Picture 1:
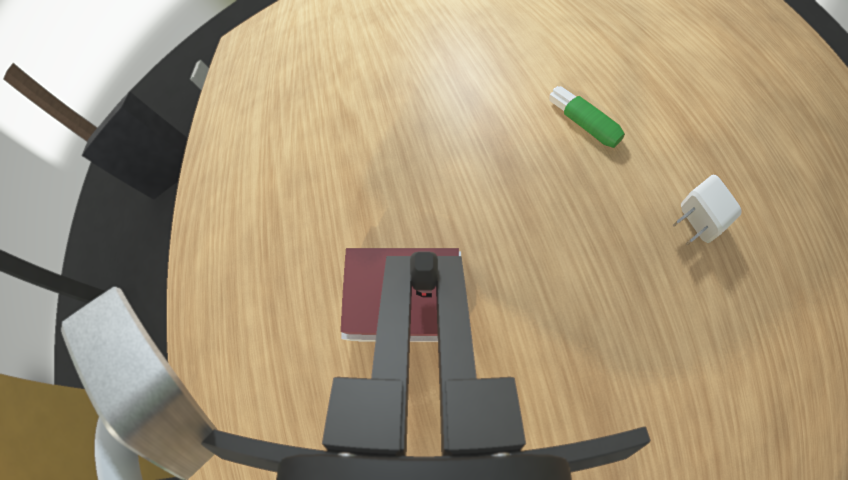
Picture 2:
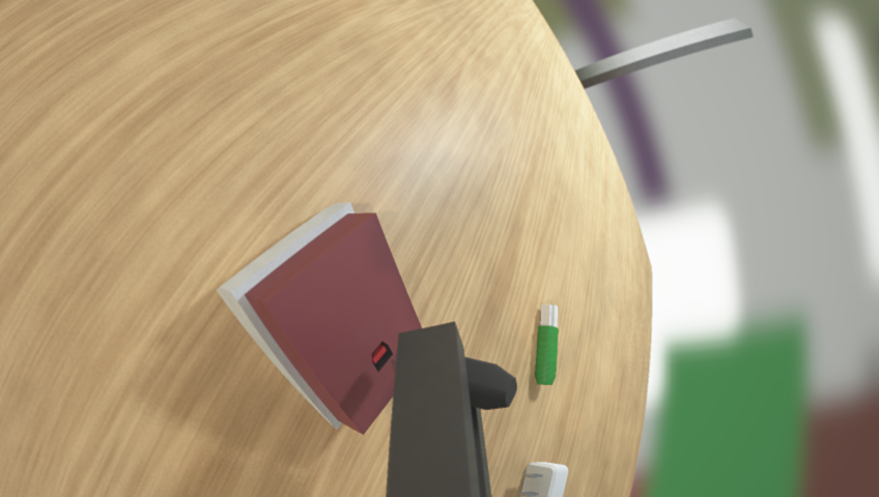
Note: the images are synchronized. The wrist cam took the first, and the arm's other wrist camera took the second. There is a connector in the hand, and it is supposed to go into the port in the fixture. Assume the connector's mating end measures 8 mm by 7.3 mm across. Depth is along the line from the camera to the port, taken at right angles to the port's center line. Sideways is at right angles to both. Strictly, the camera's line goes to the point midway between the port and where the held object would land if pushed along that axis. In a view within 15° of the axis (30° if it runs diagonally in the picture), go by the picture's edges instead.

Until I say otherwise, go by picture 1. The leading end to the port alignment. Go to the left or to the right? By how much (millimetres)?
0.0 mm
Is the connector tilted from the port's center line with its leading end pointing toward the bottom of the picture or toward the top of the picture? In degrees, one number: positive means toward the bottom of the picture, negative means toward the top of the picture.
0
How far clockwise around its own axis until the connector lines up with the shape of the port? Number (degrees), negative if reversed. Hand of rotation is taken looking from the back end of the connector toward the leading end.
0
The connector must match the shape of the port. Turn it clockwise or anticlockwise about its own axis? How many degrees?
0°
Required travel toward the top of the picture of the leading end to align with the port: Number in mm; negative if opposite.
-0.3
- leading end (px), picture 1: [424, 284]
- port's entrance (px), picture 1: [423, 288]
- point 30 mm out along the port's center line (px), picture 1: [423, 272]
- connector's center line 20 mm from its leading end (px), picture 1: [424, 273]
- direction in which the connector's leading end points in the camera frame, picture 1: [0.00, 0.36, 0.93]
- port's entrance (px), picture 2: [381, 355]
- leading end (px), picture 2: [399, 360]
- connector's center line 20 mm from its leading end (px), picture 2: [453, 377]
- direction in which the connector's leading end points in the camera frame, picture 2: [-0.83, -0.06, 0.56]
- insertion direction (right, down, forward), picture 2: [-0.83, -0.06, 0.56]
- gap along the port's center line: 7.6 mm
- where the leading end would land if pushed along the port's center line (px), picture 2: [382, 354]
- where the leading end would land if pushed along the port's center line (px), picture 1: [424, 288]
